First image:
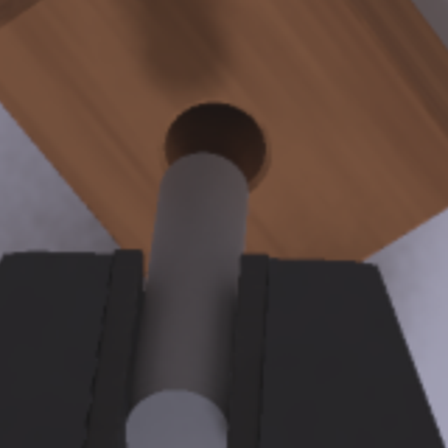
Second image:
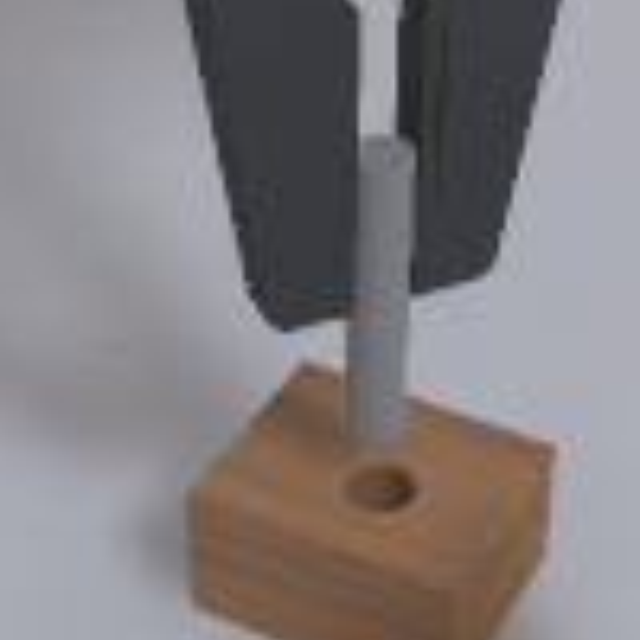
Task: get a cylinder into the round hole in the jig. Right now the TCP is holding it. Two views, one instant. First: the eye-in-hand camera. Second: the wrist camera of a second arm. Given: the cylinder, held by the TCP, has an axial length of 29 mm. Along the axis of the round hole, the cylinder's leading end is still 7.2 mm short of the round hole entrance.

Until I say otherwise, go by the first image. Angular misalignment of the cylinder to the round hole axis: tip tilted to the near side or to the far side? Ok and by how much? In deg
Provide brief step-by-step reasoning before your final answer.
If it were straight, the cylinder would be seen about 27° from end-on
It's seen about 27° from end-on
Its rear end leans 27 - 27 = 0°
Answer: 0°
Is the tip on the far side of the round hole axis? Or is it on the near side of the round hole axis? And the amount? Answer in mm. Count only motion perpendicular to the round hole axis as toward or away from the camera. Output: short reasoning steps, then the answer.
The first image: tip at x=203, y=193, round hole at x=214, y=151
The second image: tip at x=374, y=421, round hole at x=379, y=484
Let g be the gap along the axis, d the offset away from the first image's camera, and s the offset to the right in the first image
s ≈ -0.4 mm
In the first image it looks 2.6 mm out along the axis: 0.43 g + 0.9 d = 2.6
In the second image it looks 5.6 mm out along the axis: 0.74 g - 0.62 d + 0.26 s = 5.6
Solving: g = 7.2 mm, d = -0.6 mm
Answer: 0.6 mm to the near side
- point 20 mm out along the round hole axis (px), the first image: x=200, y=301
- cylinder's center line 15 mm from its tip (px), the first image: x=190, y=311
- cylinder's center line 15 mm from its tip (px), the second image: x=377, y=286
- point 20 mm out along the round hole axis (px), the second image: x=384, y=309
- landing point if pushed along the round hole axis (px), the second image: x=372, y=481
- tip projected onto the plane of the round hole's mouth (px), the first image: x=209, y=142
